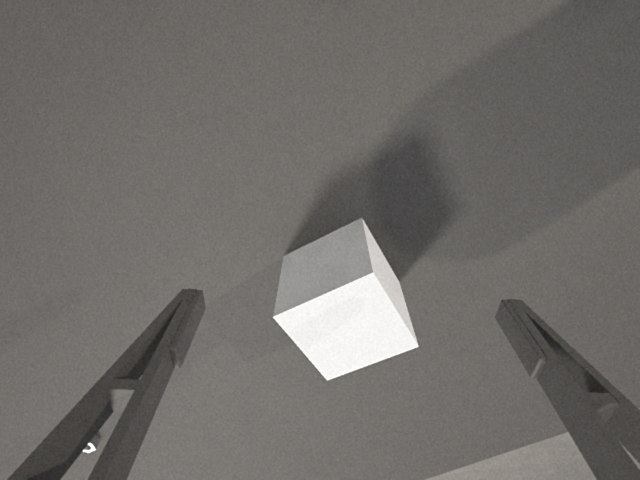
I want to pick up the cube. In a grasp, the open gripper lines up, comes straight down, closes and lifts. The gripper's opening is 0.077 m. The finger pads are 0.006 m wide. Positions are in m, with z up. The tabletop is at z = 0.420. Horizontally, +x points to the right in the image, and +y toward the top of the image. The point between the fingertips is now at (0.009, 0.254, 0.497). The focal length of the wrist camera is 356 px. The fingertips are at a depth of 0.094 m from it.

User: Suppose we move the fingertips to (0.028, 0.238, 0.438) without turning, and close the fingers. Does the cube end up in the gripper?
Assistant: No

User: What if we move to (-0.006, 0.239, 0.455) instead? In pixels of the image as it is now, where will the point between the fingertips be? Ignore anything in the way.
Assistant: (301, 260)

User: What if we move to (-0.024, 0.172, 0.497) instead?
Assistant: (253, 468)

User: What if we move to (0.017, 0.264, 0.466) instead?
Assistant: (369, 216)

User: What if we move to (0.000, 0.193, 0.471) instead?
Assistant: (317, 374)

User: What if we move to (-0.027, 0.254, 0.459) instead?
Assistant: (242, 231)

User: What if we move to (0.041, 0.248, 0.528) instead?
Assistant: (525, 436)

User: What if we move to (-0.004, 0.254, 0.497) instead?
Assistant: (299, 303)
